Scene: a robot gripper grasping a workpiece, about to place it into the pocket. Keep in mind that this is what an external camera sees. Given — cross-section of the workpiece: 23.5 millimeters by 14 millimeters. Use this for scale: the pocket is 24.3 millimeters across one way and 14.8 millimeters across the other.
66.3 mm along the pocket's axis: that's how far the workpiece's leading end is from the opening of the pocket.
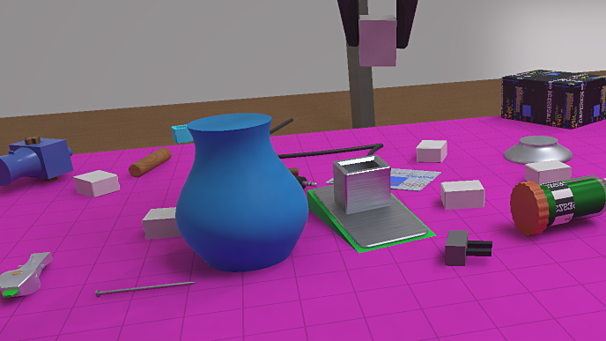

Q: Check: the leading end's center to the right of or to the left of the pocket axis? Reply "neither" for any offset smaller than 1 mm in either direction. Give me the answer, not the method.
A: Right

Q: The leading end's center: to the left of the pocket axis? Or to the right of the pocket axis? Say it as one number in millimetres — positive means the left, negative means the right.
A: -11.2

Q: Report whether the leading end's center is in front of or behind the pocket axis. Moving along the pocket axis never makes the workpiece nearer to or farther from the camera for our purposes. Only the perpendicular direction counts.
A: Behind

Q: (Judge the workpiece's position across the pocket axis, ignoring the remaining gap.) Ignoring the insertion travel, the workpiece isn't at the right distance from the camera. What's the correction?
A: Bring it closer to the camera.

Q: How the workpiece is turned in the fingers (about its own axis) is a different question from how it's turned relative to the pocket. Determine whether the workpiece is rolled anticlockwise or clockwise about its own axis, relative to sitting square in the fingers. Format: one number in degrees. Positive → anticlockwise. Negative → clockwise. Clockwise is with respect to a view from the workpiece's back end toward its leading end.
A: +10.4

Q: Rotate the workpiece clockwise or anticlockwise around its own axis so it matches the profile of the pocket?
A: Anticlockwise

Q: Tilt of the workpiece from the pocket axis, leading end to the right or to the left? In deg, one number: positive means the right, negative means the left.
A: 0.0

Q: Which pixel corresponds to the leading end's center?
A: x=377, y=64

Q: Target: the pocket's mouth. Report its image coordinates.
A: x=361, y=163

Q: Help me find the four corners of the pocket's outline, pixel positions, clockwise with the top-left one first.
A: x=341, y=162, x=373, y=157, x=382, y=165, x=349, y=170

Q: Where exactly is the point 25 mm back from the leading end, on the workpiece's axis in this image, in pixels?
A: x=377, y=24

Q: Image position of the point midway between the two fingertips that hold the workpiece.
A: x=377, y=46

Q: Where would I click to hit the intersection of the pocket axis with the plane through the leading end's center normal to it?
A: x=360, y=68

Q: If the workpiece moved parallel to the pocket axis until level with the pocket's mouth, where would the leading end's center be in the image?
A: x=377, y=157

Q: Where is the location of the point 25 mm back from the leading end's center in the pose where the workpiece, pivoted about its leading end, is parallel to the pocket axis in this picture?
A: x=377, y=24
